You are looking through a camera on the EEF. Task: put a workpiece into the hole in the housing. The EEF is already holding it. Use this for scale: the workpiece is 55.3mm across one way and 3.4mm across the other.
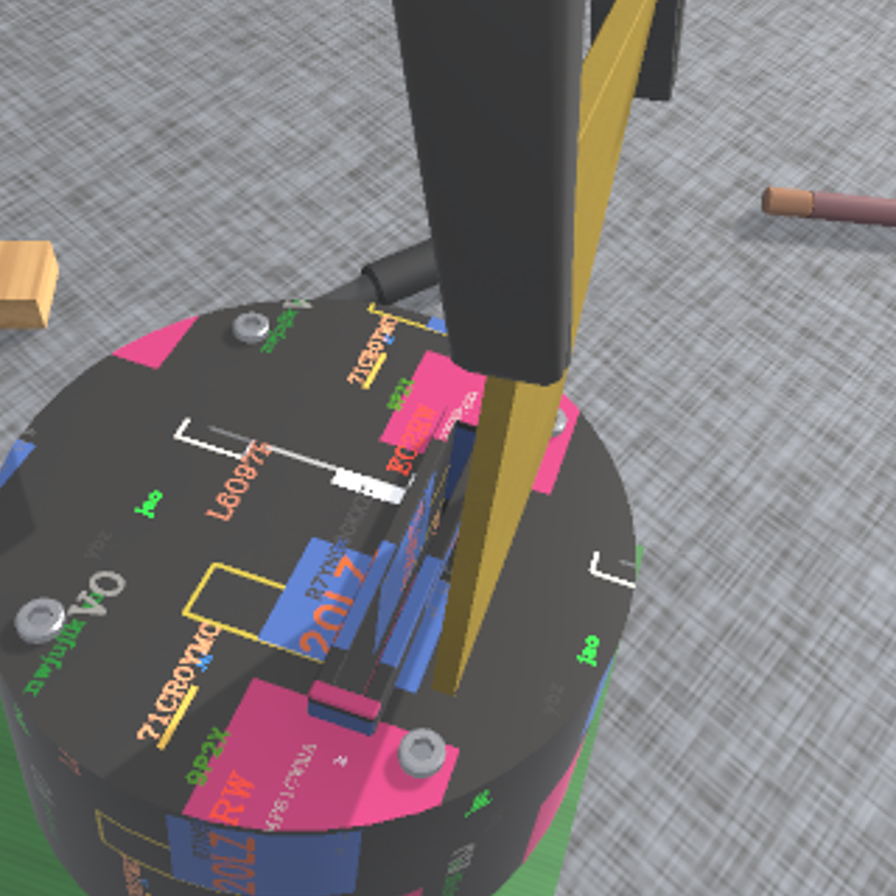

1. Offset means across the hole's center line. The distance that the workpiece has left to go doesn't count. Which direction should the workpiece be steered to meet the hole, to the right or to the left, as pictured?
It should be steered to the left.
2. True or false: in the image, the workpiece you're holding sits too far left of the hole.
False
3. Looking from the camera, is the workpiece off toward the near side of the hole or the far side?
Near side
